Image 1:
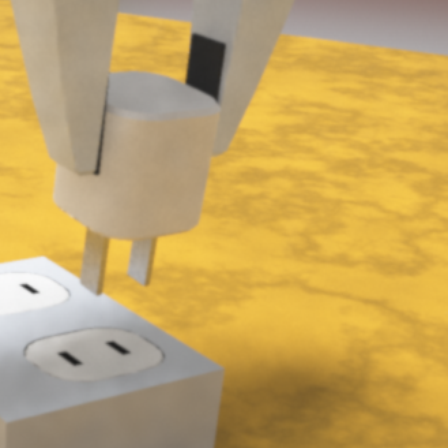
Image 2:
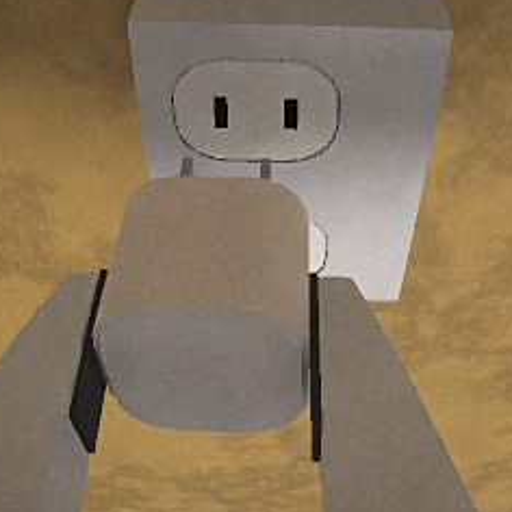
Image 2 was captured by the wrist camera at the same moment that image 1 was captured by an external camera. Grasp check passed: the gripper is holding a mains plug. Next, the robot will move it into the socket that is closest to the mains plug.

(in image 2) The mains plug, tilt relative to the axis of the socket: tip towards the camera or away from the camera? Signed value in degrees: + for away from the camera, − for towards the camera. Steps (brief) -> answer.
If it were straight, the mains plug would be seen about 45° from end-on
It's seen about 40° from end-on
Its back end leans 45 - 40 = 5° towards the camera, so its tip points away from the camera
Answer: 5
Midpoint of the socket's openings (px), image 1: (94, 353)
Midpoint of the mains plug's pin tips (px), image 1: (114, 285)
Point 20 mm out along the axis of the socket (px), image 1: (100, 266)
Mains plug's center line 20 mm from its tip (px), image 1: (127, 196)
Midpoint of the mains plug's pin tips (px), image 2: (227, 171)
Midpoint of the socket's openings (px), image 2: (255, 113)
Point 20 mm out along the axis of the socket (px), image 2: (250, 194)
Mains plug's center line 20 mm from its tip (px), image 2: (217, 259)
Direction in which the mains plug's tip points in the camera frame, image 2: [-0.01, -0.56, 0.83]
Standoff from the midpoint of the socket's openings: 15.1 mm
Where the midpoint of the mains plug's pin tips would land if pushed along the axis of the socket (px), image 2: (233, 112)
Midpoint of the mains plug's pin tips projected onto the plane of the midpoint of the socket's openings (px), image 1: (109, 349)
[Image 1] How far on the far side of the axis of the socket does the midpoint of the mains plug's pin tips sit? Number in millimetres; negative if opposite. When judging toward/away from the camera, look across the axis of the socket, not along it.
2.2
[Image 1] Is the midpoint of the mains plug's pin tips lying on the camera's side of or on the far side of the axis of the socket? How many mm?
2.2 mm to the far side
